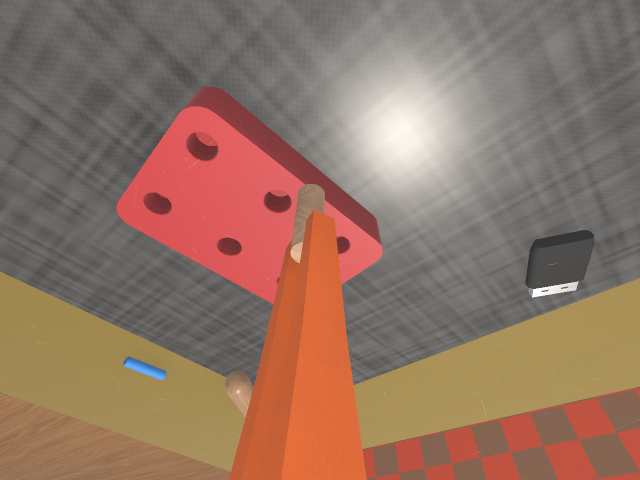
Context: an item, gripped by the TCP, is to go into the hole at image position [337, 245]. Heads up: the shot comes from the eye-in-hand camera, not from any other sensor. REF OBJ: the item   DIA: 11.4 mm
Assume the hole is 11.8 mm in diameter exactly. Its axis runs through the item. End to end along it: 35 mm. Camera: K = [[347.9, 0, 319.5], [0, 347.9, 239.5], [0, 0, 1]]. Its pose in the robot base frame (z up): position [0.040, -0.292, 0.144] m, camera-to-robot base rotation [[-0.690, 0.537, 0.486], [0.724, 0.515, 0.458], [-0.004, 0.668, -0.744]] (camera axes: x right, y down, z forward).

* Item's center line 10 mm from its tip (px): (310,209)
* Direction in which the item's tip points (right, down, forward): [0.03, -0.69, 0.72]
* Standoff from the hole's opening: 0.4 mm
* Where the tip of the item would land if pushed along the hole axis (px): (311,194)
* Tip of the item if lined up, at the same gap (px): (337,246)
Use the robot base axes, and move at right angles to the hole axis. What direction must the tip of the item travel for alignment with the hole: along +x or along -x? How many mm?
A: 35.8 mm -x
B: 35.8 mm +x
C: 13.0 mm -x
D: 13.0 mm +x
D
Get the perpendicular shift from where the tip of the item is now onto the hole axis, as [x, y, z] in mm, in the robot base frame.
[13.0, 28.9, 0.0]
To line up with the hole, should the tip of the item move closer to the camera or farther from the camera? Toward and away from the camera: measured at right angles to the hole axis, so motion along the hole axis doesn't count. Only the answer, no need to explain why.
Farther
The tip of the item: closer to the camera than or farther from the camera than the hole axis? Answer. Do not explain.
Closer
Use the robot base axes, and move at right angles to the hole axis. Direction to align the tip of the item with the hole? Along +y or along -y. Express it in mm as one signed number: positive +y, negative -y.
28.9
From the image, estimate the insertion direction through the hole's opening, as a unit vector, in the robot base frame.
[0.00, 0.00, -1.00]
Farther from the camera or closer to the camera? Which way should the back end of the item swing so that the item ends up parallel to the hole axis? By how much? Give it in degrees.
Closer, 1.6 degrees
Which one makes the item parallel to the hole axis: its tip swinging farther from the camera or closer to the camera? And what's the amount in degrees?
Farther, 1.6 degrees
